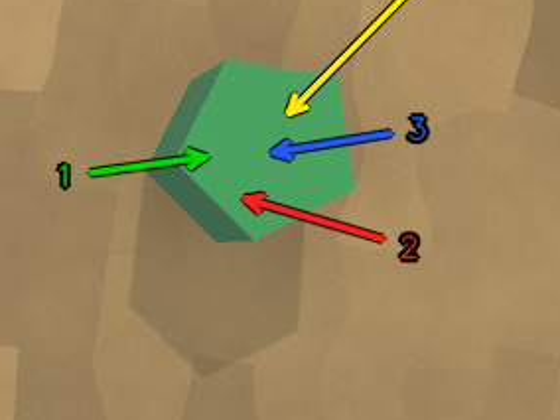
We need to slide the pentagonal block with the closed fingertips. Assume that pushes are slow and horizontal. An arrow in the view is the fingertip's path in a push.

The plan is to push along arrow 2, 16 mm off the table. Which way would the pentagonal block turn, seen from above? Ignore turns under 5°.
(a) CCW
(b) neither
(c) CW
c
